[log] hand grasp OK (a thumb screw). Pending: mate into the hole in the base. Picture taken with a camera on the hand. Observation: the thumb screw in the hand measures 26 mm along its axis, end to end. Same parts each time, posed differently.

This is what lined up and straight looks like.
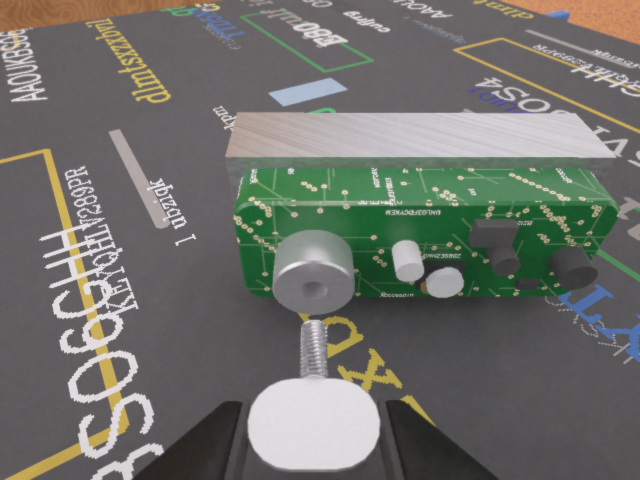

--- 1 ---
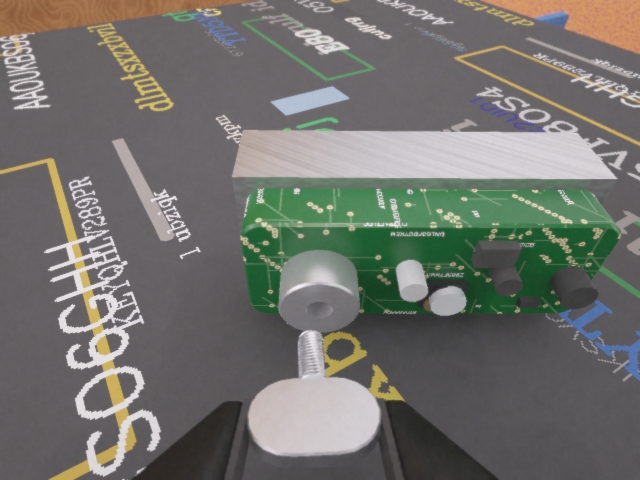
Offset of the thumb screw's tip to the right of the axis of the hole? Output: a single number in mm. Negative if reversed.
-2
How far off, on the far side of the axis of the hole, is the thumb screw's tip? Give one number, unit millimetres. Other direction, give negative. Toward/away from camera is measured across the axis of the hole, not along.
0
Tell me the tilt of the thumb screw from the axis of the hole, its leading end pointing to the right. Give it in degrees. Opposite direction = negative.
-2
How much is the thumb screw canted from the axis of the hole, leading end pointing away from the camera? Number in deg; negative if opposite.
15
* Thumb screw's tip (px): (310, 339)

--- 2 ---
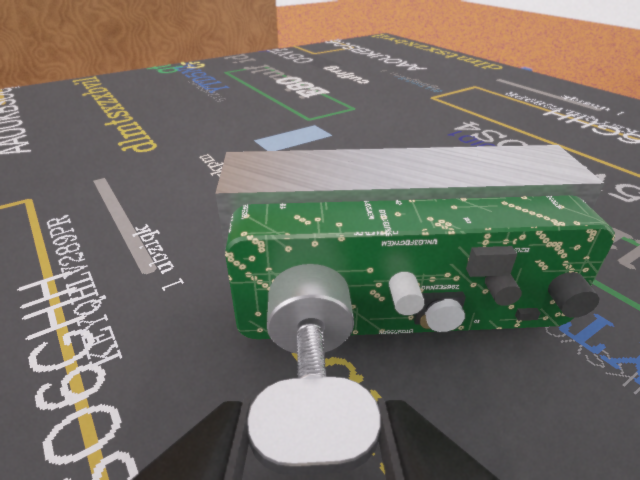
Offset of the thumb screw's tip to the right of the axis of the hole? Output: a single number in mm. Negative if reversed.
0
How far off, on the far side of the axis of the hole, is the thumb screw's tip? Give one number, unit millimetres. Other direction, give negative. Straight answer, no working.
0
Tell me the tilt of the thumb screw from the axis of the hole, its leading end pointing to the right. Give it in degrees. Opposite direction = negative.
0
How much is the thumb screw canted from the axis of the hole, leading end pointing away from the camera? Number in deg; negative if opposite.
0
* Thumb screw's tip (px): (309, 332)

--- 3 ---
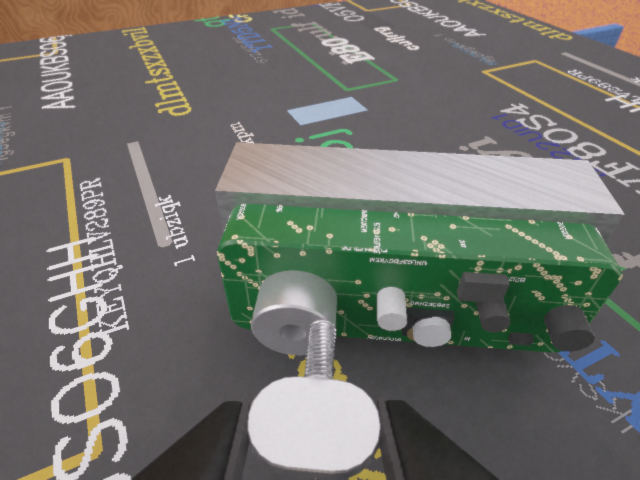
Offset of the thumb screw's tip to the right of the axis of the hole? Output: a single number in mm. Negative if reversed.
6
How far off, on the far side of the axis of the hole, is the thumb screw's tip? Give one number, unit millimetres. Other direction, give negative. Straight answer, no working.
-6
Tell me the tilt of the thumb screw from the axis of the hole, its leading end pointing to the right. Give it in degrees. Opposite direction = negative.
0
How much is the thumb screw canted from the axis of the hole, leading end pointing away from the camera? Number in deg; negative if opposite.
0
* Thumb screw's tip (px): (323, 327)

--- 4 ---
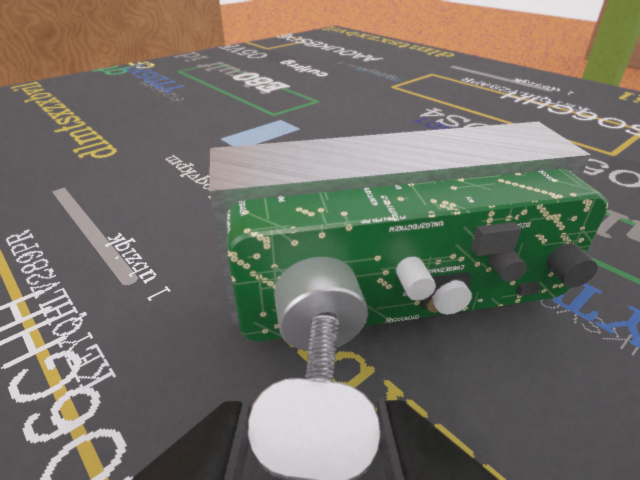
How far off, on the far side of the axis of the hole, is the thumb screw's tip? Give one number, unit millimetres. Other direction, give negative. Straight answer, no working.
-2
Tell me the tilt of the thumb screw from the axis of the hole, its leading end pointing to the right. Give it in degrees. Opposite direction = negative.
19
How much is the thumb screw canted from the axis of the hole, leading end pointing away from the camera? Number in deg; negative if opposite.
-16
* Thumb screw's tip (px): (325, 320)

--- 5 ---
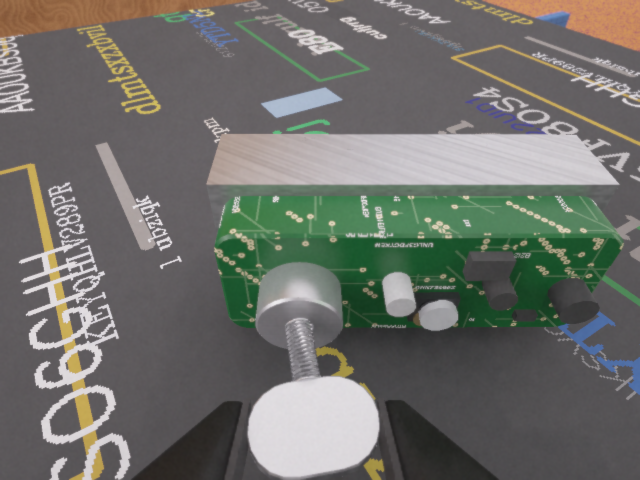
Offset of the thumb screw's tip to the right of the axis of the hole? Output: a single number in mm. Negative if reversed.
0
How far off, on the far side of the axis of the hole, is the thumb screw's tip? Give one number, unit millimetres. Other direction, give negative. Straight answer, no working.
-3
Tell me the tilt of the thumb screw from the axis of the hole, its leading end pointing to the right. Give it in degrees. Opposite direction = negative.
-9
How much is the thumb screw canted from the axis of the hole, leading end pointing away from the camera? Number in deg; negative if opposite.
-5
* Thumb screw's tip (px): (298, 324)

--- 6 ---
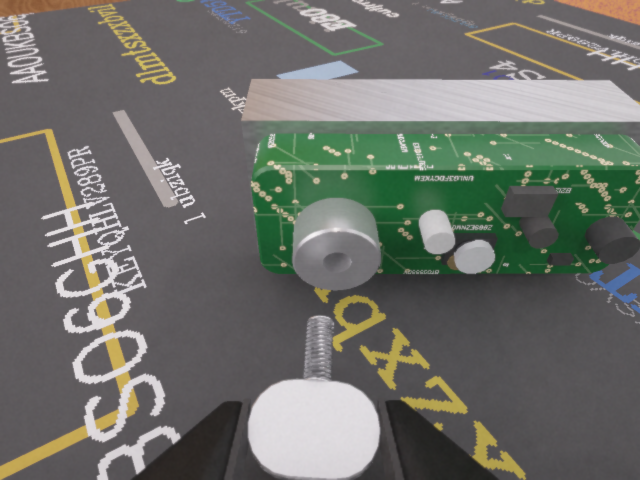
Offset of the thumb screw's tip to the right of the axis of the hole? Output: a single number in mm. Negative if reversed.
-3
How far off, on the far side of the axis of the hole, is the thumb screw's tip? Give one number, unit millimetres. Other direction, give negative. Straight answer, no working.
6
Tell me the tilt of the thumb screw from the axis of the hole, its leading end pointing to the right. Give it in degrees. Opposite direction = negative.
4
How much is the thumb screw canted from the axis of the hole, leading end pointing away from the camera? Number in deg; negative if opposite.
-10
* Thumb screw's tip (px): (320, 321)

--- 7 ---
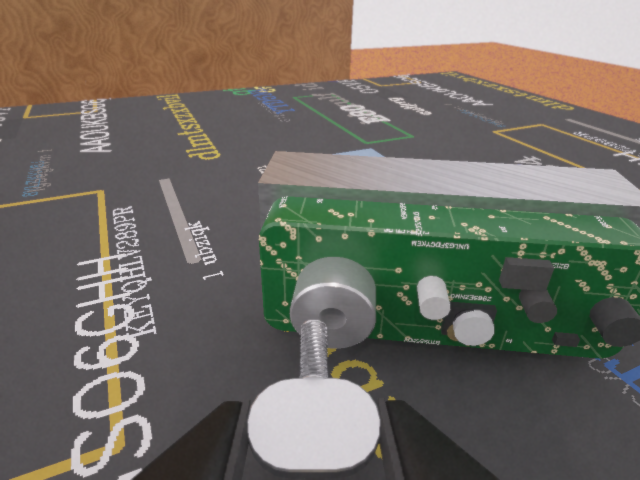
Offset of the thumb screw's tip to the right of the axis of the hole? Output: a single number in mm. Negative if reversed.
-3
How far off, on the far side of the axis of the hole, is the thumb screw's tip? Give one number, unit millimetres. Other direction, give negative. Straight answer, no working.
0
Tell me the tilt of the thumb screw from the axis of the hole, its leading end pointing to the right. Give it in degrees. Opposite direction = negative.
-8
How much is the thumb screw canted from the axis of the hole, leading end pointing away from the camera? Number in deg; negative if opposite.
-11
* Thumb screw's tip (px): (313, 327)
